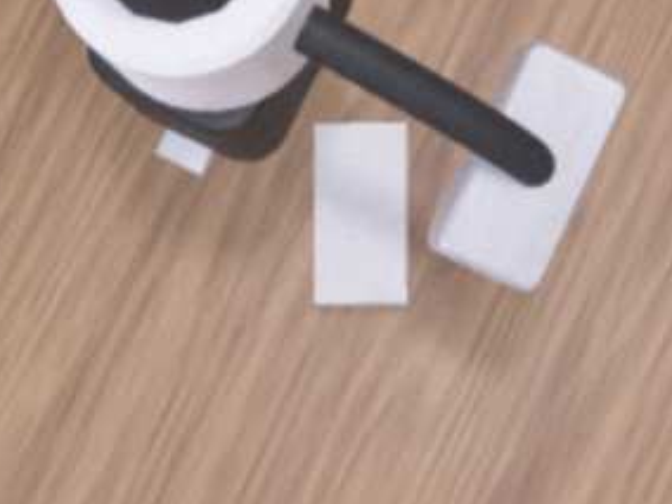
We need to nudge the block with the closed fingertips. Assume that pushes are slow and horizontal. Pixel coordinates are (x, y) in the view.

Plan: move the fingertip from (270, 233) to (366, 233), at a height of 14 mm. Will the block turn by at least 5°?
Yes.
